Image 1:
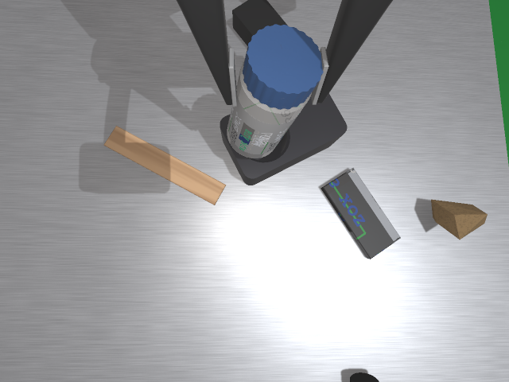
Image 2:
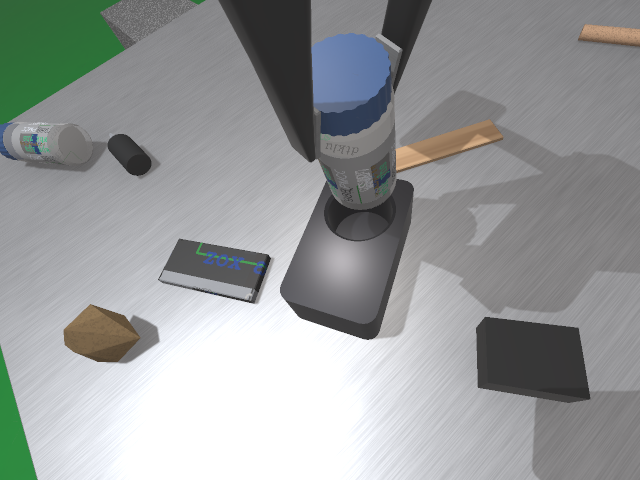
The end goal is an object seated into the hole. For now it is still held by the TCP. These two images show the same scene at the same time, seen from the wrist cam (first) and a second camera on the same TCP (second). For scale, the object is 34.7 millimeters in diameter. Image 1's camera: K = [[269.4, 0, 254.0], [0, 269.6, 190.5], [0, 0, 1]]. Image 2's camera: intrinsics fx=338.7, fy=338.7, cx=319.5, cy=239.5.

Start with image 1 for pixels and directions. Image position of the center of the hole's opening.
[263, 136]

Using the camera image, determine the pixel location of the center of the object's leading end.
[252, 135]

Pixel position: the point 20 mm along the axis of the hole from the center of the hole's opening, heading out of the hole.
[265, 125]

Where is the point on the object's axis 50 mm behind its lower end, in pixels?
[271, 92]

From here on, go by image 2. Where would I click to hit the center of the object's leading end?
[362, 181]

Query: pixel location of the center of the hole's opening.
[359, 209]

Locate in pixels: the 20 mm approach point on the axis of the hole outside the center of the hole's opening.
[355, 187]

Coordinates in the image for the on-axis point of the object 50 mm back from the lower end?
[349, 119]

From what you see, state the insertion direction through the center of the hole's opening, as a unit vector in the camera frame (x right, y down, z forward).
[0.18, 0.48, 0.86]

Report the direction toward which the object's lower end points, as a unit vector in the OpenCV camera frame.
[0.22, 0.33, 0.92]

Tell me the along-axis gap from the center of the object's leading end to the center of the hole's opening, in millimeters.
13.3 mm

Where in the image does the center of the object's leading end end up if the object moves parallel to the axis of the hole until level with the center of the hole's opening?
[364, 196]

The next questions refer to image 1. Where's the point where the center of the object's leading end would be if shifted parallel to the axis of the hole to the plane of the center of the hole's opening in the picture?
[251, 141]

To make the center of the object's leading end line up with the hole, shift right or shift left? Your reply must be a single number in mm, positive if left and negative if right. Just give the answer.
-7.5

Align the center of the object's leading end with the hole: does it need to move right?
yes

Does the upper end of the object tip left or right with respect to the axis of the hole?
right

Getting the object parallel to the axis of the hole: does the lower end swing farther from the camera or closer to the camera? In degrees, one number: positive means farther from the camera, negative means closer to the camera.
7

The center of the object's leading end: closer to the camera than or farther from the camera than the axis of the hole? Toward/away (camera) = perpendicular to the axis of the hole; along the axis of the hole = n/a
closer

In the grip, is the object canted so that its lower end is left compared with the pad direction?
yes

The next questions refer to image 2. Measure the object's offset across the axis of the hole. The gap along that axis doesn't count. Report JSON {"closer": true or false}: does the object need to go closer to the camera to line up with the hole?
{"closer": true}

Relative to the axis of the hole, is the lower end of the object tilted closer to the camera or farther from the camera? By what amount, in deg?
farther, 10°
